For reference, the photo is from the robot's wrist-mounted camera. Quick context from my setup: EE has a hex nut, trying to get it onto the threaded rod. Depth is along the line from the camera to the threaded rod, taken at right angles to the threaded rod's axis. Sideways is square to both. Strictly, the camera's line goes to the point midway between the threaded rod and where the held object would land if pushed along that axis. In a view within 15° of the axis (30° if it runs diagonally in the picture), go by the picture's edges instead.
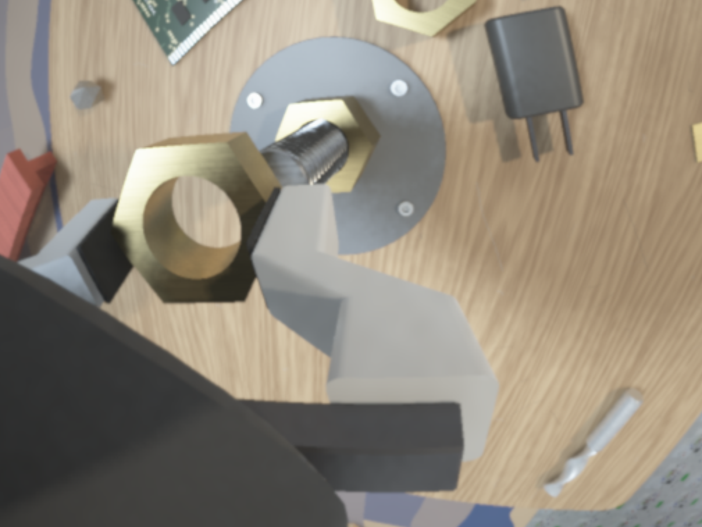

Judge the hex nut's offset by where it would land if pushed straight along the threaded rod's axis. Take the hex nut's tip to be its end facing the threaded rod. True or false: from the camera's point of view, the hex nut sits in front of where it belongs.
False
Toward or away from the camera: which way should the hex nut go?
Toward the camera
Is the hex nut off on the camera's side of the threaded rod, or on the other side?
the other side
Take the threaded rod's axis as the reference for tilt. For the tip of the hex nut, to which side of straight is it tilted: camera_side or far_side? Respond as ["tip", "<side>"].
["tip", "far_side"]
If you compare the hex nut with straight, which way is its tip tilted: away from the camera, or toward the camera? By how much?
Away from the camera, 15 degrees
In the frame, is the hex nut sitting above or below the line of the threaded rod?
Above
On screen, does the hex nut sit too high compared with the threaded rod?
Yes
